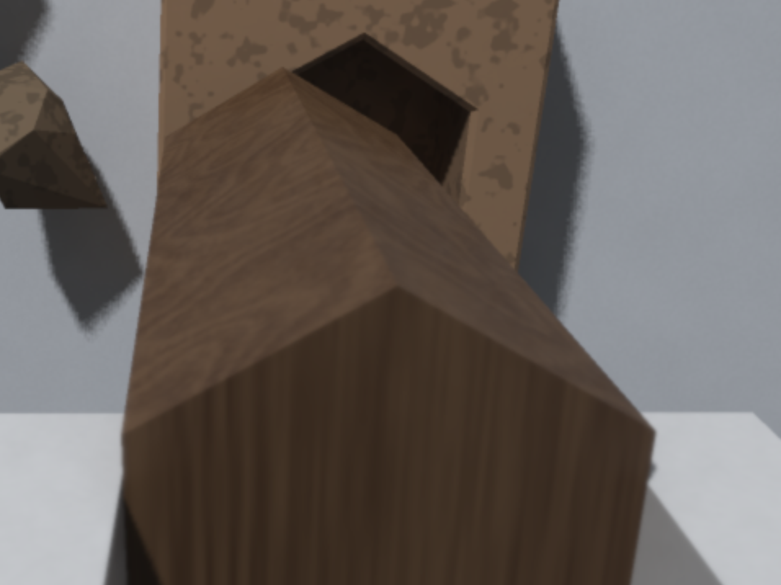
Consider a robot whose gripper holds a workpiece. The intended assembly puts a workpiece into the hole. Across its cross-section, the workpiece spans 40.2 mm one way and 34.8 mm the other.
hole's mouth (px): (351, 174)
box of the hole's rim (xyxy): [237, 48, 469, 290]
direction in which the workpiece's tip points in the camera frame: [0.00, -0.40, 0.92]
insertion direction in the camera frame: [0.02, -0.39, 0.92]
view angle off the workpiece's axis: 14°
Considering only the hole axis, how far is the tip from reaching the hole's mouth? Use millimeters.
Unclear from nearly end-on: probably 3 to 23 mm. A side view would help.
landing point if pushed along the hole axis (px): (277, 191)
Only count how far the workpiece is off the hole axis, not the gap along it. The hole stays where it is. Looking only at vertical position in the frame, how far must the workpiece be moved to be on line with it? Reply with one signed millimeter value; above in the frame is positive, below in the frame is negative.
+2.8 mm
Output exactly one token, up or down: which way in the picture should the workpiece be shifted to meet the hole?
up
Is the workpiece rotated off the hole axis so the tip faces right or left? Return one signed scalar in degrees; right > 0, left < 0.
-1
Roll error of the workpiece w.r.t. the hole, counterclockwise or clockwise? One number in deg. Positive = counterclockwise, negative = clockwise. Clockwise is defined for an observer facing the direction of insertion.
3
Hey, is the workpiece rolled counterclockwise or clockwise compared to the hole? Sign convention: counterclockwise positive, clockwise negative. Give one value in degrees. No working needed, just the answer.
3
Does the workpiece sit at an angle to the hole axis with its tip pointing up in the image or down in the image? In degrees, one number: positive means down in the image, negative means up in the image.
0
